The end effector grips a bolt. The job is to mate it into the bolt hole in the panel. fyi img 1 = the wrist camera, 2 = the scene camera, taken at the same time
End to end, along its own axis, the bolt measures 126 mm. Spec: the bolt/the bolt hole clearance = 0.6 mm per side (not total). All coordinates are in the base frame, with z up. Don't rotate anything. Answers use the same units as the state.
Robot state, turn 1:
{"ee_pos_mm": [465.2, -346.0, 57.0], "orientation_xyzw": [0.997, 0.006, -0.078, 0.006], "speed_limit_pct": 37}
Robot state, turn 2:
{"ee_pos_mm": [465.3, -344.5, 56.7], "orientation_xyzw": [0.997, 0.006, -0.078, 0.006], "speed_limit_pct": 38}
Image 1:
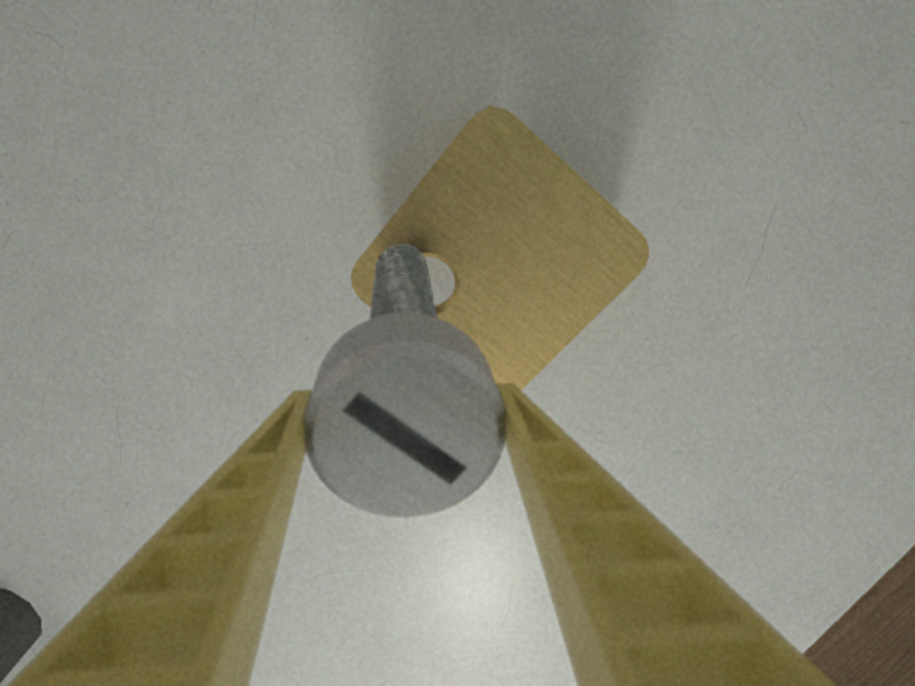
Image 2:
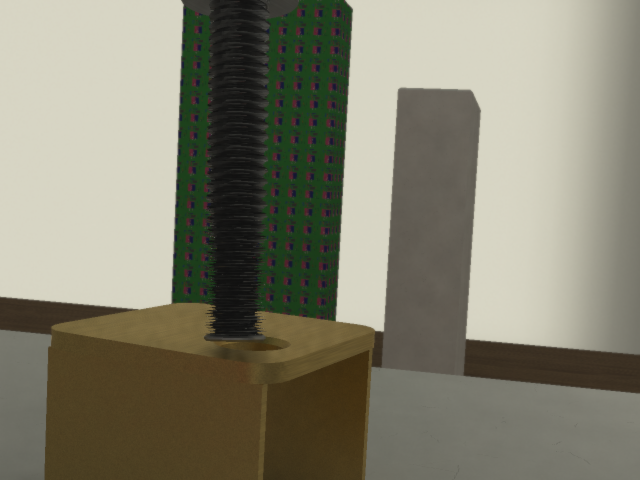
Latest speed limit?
38%
